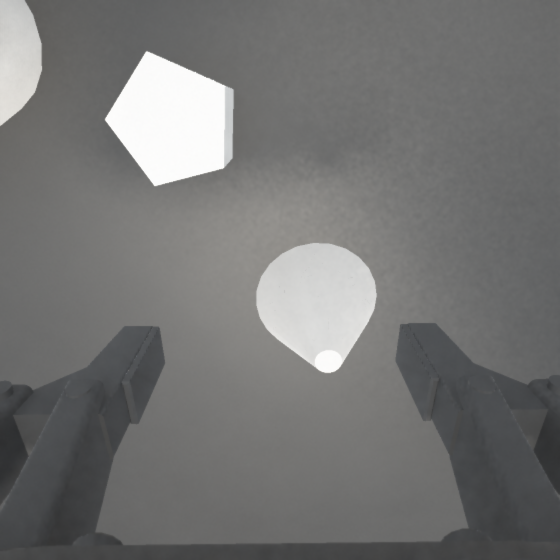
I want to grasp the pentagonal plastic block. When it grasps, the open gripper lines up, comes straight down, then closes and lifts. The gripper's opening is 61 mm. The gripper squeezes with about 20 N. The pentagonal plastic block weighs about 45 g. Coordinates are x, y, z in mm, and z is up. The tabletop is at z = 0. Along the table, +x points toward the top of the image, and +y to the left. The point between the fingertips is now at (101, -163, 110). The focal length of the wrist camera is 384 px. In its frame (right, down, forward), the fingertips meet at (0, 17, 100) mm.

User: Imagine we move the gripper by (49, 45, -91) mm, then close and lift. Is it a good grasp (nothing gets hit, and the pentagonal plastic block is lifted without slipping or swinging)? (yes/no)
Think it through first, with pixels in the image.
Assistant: Open fingertips: (101, 127) and (245, 125)
Their height above the table: 19 mm
Way in: clear.
The fingers overlap it by 13 mm from their tips.
Width at the pads: 45 mm
Once gripped, the pads press on it head-on.
Weight: about 45 g
Center of mass: (180, 123), 2 mm horizontally from the middle of where it's gripped
The pads can hold that.
Answer: yes
